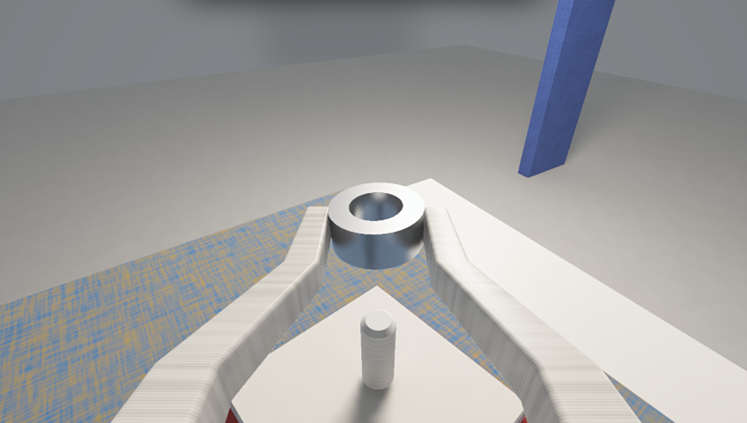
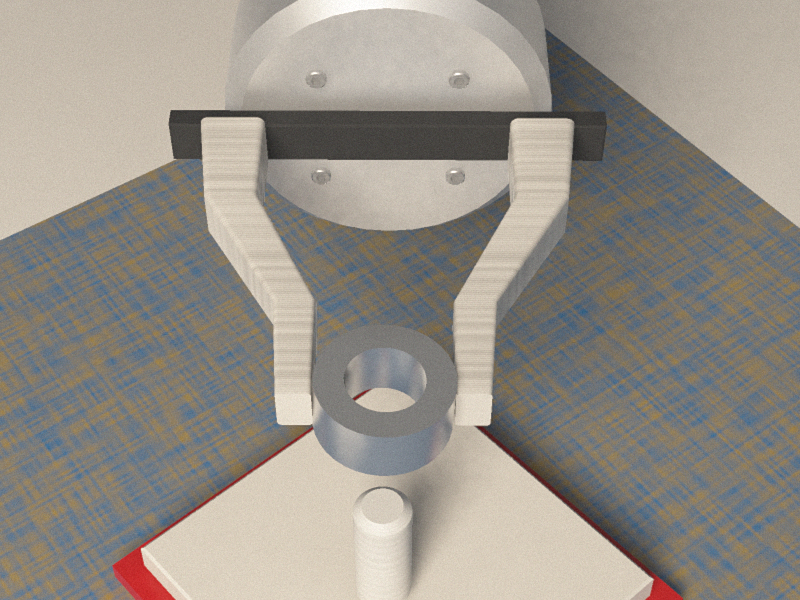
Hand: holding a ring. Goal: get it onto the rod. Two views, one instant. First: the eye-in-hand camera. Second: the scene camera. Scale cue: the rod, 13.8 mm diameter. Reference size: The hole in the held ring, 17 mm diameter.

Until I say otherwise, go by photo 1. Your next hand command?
Swing the ring's rear end 3° right, pivoting on its lower end. Move the ring 2.4 mm to the near side. Then guide it straight on.

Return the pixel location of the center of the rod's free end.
[378, 320]

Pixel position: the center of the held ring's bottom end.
[377, 239]

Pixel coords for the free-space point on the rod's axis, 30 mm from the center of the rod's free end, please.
[378, 258]

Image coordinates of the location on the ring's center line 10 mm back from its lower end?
[376, 214]

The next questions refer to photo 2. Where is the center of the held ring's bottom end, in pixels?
[382, 419]

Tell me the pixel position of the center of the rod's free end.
[382, 506]

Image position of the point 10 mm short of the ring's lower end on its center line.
[384, 389]

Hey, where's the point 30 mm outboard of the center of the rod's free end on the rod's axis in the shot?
[381, 426]

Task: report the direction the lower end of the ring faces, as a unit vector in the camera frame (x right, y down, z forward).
[-0.05, 0.67, 0.74]

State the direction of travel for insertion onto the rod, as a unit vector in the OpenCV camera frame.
[0.00, 0.67, 0.74]

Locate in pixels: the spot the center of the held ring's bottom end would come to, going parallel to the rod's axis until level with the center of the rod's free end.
[383, 515]

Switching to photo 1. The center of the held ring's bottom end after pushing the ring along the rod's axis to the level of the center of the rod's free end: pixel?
[377, 315]

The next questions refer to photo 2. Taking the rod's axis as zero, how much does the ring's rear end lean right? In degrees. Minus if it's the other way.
3

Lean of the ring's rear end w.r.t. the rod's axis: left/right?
Right
